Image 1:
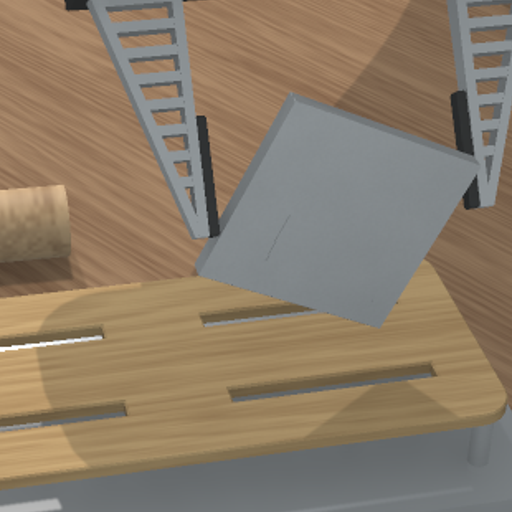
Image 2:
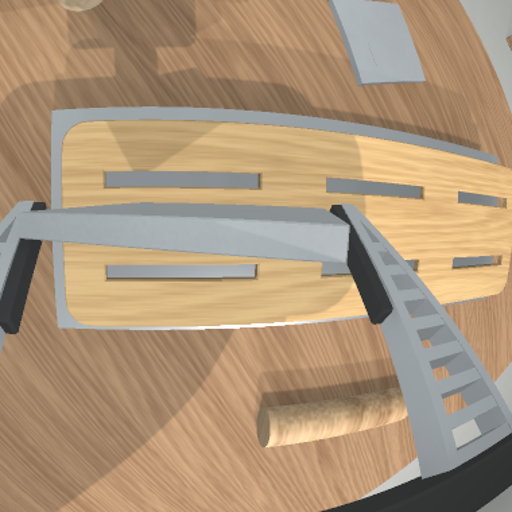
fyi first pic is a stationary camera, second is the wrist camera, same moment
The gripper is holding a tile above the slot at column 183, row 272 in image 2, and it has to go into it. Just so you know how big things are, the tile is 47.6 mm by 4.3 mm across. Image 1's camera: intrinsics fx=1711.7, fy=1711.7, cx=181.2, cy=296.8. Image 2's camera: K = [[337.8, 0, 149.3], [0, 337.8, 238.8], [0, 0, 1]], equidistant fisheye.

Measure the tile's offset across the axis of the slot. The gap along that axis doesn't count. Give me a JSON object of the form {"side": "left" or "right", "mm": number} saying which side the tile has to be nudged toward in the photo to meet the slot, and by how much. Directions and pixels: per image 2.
{"side": "left", "mm": 9}

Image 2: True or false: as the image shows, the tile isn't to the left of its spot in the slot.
True

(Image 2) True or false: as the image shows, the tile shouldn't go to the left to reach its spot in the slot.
False

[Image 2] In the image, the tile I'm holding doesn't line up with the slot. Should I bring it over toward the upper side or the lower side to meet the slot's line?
lower

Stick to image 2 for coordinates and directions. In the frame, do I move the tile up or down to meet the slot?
down

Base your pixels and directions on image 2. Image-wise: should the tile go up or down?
Down

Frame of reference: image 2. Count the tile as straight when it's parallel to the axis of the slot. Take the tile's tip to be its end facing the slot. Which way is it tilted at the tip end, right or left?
right

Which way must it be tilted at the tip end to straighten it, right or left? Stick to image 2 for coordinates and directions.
left

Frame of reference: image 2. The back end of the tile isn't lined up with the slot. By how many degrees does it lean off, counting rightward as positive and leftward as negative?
-25.6°
